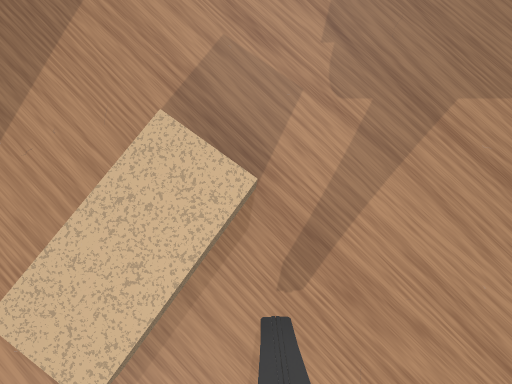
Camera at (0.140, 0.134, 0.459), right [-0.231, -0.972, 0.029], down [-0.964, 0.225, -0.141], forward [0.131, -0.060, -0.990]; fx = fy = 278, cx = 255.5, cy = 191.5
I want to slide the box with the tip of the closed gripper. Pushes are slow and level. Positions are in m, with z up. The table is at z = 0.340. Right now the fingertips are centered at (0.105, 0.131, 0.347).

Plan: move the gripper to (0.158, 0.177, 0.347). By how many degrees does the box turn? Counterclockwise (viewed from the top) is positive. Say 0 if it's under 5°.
28

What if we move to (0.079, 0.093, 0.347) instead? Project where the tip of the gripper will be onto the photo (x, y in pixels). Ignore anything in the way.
(391, 365)

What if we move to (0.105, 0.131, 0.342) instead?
(273, 317)

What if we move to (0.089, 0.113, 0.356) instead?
(340, 362)
